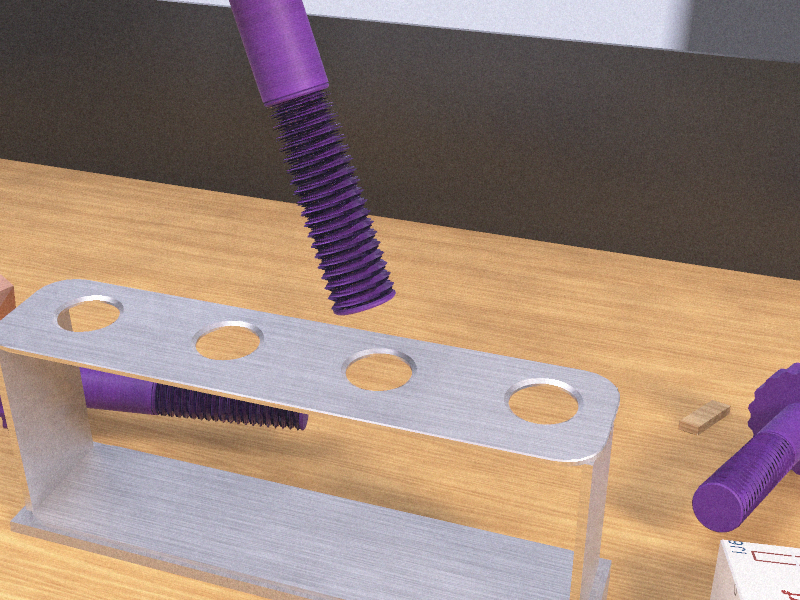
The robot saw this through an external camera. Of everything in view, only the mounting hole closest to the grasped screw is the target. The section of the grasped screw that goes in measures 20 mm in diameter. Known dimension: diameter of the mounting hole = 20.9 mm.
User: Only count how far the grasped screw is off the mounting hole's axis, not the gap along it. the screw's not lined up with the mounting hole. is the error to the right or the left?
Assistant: to the left
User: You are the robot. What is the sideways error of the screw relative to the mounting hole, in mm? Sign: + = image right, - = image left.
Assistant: -3.6 mm
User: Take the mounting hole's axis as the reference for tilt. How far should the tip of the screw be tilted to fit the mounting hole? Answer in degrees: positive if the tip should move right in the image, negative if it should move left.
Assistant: -16°
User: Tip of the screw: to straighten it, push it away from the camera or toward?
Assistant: Away
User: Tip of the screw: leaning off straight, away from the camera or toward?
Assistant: Toward
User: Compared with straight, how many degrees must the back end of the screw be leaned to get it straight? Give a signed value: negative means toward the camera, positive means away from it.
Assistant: -19°
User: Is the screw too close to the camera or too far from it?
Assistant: Too close
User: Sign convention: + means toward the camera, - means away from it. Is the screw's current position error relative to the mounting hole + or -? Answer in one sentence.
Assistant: The error is +.
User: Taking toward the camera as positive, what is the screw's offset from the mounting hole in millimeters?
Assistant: 8.6 mm
